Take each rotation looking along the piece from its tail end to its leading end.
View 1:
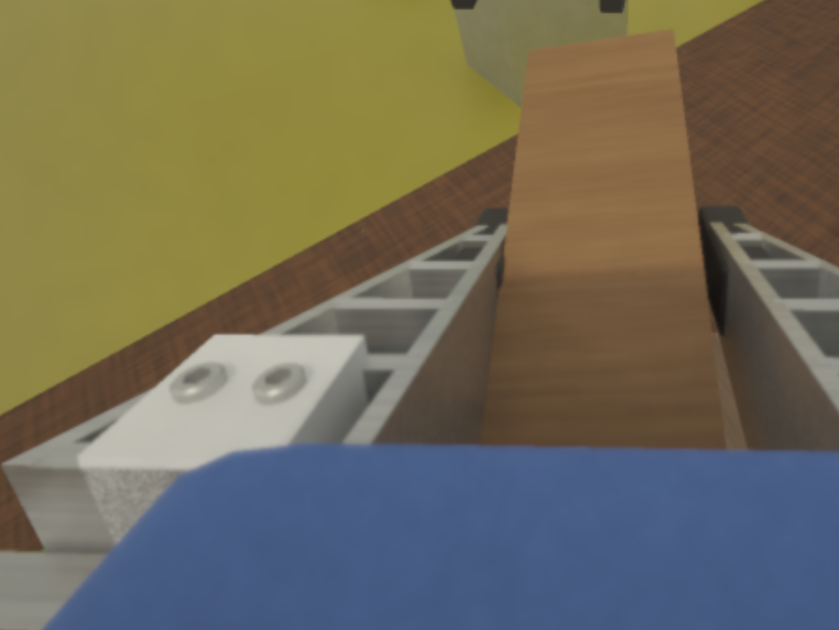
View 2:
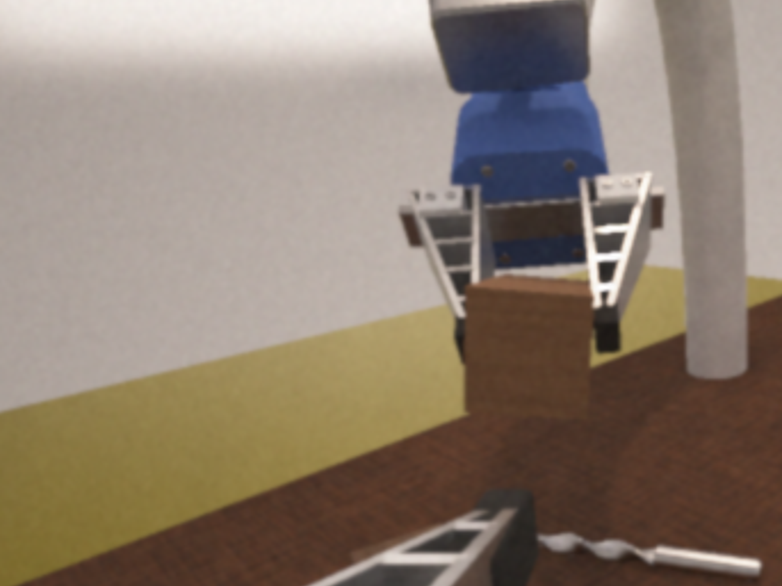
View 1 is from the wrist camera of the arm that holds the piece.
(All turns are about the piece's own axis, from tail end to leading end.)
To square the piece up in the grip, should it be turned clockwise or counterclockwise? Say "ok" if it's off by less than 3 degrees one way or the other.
Clockwise
